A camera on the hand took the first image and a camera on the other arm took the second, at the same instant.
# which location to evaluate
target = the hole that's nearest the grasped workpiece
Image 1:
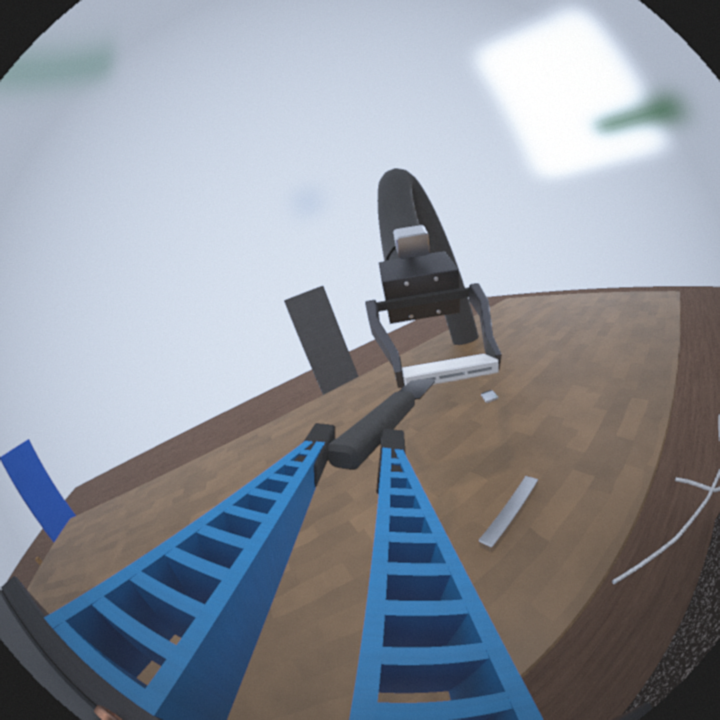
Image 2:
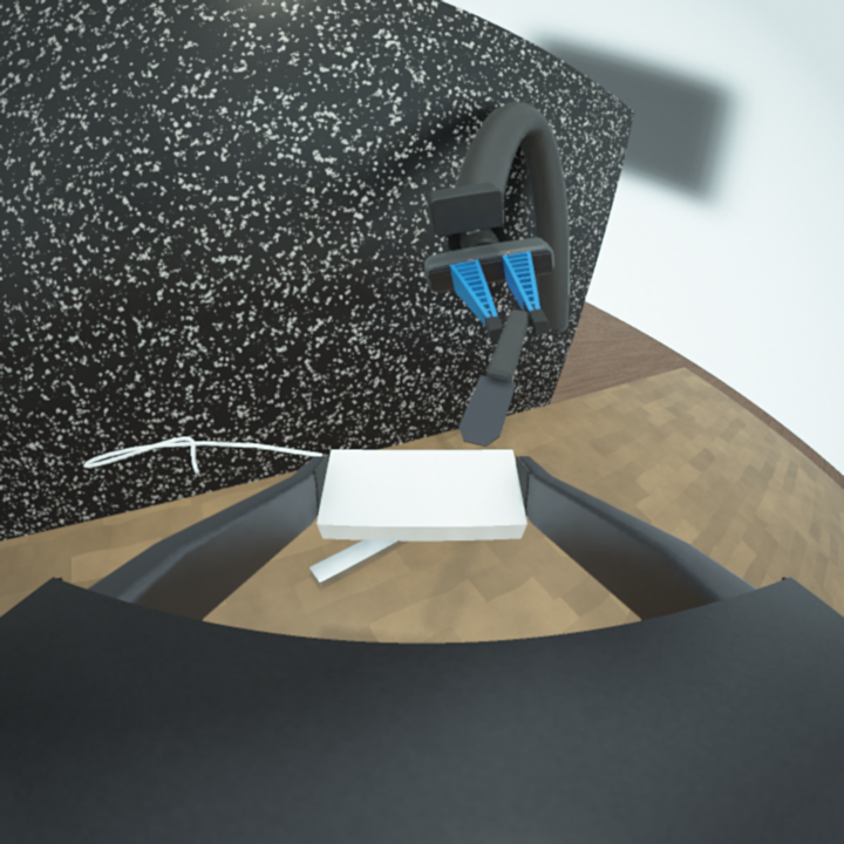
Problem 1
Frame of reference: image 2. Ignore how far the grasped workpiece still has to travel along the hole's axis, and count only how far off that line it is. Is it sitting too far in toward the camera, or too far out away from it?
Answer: Too far in toward the camera
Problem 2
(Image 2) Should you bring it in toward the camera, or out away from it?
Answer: Out away from it
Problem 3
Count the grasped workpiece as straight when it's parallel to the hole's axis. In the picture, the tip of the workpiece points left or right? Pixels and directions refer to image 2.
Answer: left
